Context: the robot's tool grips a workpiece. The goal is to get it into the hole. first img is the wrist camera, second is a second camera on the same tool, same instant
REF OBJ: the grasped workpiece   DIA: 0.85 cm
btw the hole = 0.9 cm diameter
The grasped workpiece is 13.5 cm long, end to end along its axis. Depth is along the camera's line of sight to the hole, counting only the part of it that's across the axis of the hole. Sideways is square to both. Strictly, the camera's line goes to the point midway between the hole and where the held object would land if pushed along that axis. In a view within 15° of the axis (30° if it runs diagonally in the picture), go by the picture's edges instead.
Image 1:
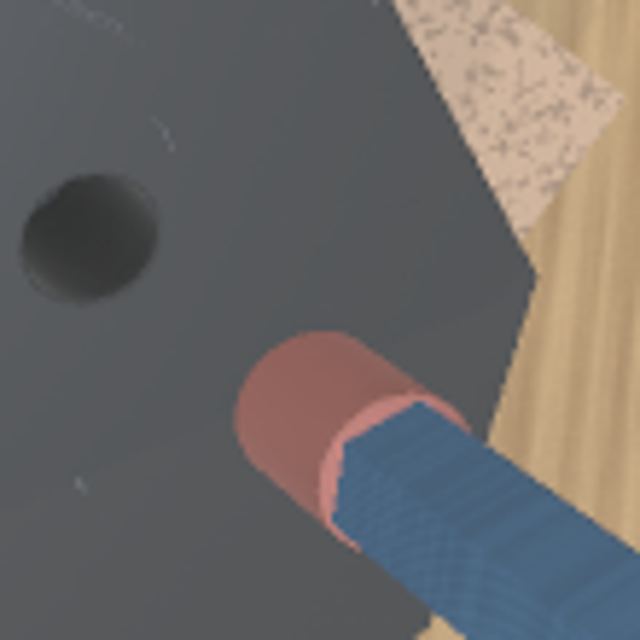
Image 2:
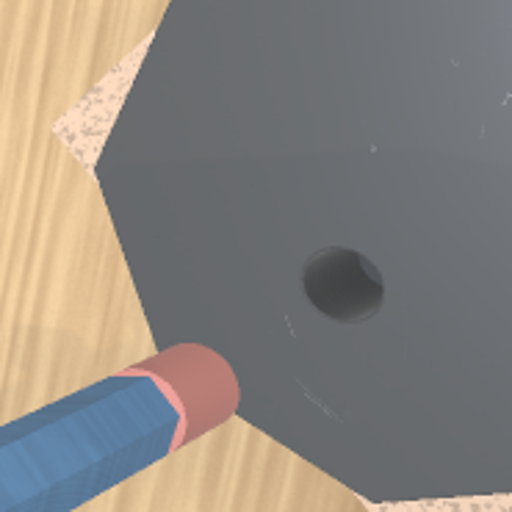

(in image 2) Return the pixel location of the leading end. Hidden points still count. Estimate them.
(200, 382)
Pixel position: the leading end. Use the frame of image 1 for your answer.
(304, 400)
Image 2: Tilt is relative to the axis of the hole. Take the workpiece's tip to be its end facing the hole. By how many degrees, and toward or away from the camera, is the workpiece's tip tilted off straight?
2 degrees, toward the camera.
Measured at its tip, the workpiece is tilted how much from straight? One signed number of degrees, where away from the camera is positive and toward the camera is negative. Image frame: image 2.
-2°
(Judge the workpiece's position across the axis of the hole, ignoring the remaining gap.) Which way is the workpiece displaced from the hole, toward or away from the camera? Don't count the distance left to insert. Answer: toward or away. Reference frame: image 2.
away
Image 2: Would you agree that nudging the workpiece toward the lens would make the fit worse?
No
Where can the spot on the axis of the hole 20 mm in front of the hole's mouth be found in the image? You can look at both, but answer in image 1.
(182, 327)
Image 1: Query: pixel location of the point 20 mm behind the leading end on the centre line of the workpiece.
(461, 523)
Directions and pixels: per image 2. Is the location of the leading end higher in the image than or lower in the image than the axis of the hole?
lower
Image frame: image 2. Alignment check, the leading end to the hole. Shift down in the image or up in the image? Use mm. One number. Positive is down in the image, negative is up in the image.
-2.0
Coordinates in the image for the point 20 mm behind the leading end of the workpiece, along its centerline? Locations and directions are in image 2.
(102, 433)
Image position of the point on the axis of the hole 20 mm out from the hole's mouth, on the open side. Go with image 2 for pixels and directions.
(282, 316)
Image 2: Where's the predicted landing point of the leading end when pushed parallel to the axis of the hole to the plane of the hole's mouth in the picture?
(338, 306)
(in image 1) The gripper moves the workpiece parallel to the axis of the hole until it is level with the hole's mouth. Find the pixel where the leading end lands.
(90, 202)
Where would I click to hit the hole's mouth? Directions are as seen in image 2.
(341, 285)
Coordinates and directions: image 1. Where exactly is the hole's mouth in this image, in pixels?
(92, 239)
